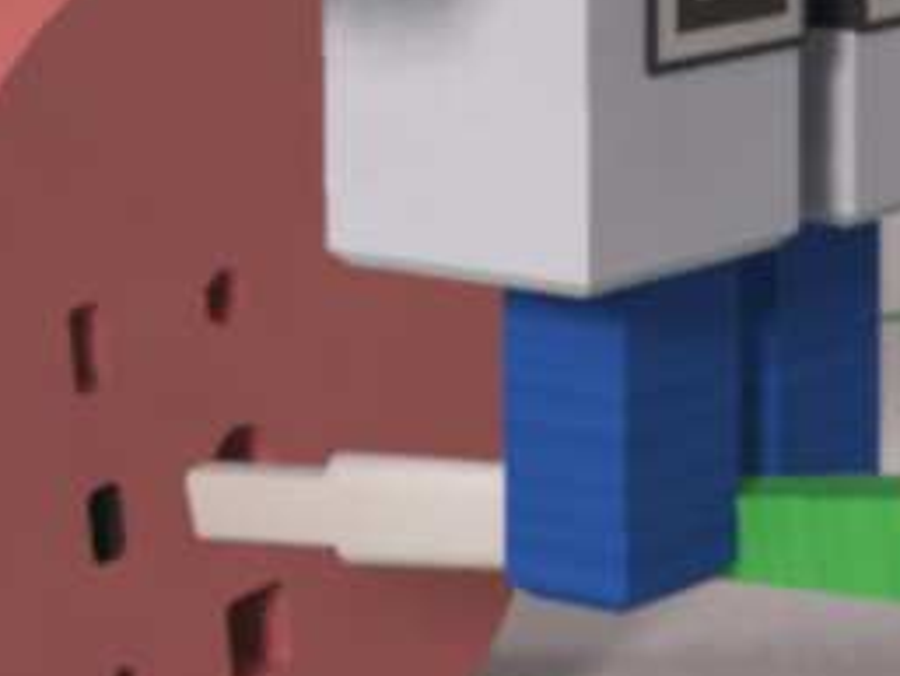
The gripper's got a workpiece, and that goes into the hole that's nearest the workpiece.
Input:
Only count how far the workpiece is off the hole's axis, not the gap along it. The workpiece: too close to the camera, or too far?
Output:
Too close
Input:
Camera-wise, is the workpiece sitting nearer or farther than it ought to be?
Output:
nearer
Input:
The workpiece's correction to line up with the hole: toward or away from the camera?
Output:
Away
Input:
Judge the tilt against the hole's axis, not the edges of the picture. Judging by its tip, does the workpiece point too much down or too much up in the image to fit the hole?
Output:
down
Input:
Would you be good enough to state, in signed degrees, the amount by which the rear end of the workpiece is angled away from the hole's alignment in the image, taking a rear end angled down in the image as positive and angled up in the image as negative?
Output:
-4°
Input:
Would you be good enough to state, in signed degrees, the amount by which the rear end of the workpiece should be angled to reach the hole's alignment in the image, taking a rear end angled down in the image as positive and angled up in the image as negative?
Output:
+4°
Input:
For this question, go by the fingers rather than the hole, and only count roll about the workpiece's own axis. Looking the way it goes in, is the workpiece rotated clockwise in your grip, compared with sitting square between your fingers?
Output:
No
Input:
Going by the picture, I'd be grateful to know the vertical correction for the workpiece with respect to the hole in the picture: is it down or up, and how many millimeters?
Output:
Down, 3 mm
